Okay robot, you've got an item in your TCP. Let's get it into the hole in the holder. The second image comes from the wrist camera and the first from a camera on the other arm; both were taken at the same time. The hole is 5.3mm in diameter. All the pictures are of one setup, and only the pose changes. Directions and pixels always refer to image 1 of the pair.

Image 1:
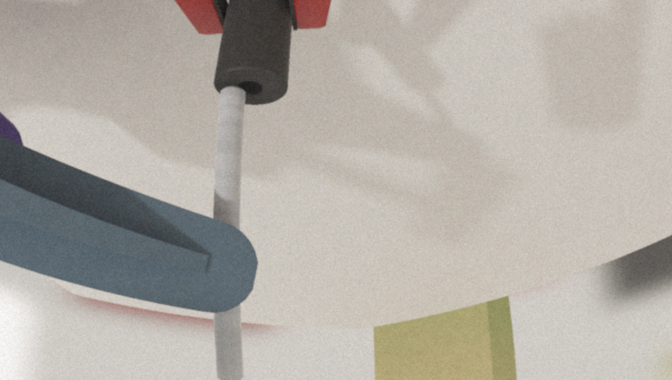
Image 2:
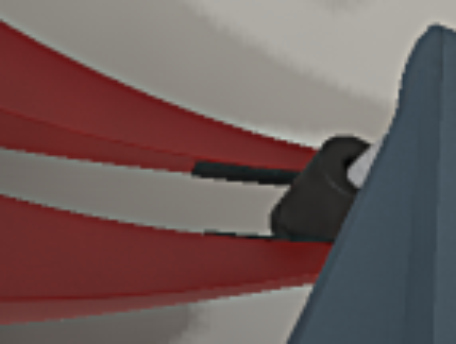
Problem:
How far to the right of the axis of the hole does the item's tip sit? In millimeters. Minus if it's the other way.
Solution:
-3.3

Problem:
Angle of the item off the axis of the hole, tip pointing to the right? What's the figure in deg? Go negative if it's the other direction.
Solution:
-2
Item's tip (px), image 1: (233, 90)
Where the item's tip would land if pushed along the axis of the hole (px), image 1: (233, 87)
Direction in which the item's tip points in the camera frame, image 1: [-0.02, -0.98, 0.21]

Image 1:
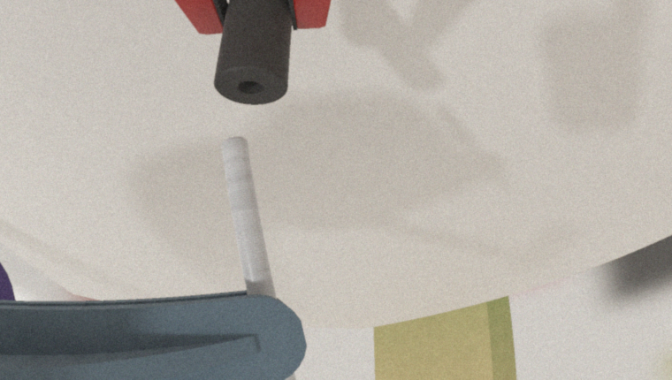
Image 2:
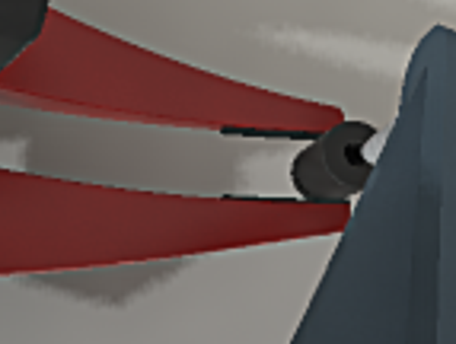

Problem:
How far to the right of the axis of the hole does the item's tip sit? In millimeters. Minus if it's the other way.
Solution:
-2.2

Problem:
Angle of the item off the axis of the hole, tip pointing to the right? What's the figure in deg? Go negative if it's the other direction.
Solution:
-13
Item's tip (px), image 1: (233, 140)
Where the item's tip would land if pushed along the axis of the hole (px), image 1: (239, 87)
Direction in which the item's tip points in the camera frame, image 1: [-0.21, -0.96, 0.18]

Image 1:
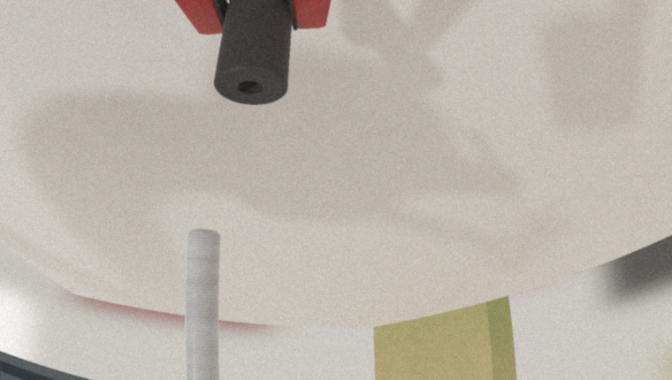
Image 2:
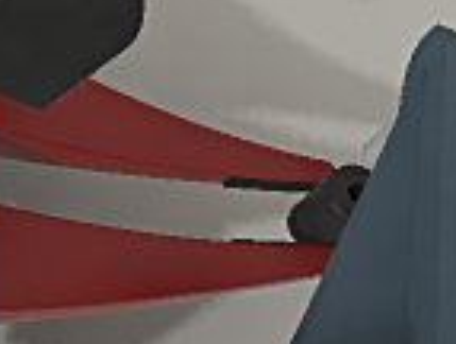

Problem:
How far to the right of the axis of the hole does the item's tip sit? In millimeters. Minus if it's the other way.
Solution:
-5.7

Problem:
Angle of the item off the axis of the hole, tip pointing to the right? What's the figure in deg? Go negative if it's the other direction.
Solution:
0
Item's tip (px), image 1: (204, 230)
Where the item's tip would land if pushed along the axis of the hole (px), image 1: (223, 60)
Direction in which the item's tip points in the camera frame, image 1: [-0.01, -0.95, 0.31]

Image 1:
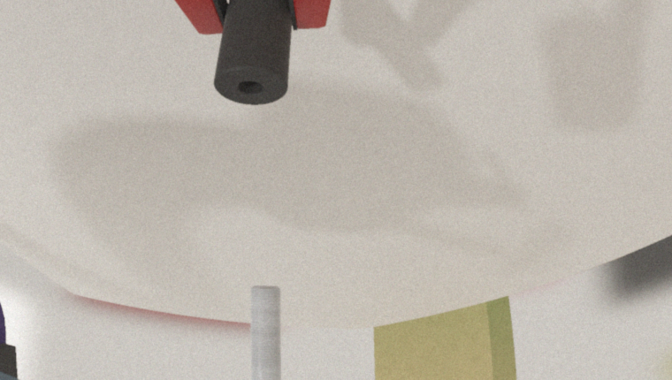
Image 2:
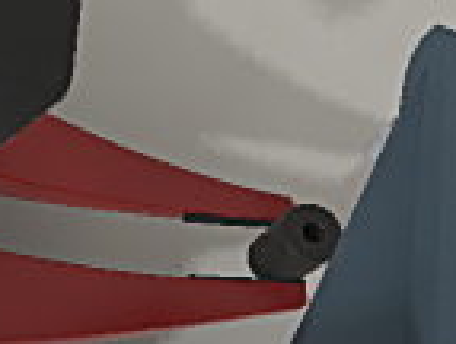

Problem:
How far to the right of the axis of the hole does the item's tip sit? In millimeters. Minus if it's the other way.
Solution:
4.6

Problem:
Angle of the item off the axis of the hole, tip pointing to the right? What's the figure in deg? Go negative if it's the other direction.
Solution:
0
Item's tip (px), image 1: (265, 285)
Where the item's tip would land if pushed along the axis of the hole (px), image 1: (274, 84)
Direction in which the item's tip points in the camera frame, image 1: [-0.01, -0.95, 0.31]

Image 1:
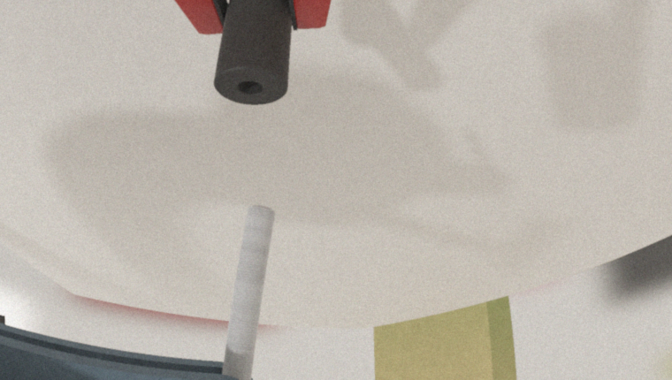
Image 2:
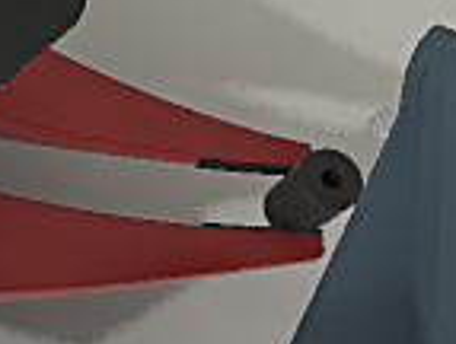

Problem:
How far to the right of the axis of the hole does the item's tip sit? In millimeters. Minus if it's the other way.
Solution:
3.8

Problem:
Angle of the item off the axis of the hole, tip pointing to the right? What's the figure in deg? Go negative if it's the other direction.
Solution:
8
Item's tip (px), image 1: (262, 208)
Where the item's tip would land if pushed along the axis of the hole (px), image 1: (269, 89)
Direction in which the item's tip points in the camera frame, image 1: [0.12, -0.93, 0.35]
